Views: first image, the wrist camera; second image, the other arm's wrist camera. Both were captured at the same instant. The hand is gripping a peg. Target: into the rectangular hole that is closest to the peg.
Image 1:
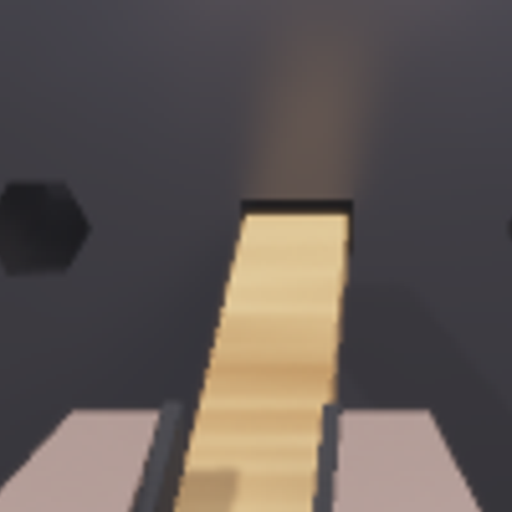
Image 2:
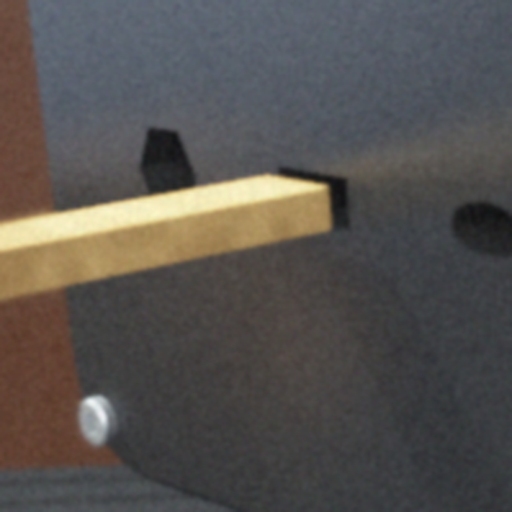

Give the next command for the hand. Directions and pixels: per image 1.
It's lined up and straight, so push it straight in.
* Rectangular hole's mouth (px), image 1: (297, 229)
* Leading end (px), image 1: (296, 235)
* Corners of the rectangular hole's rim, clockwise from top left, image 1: (240, 200), (354, 200), (354, 257), (240, 257)
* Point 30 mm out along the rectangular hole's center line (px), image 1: (274, 370)
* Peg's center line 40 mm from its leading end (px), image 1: (263, 440)
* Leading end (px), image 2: (298, 202)
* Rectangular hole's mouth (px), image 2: (313, 199)
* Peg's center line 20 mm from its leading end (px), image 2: (83, 245)
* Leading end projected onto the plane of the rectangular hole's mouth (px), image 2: (313, 199)
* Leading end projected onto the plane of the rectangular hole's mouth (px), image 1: (297, 229)

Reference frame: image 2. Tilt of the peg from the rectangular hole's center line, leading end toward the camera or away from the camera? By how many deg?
0 degrees
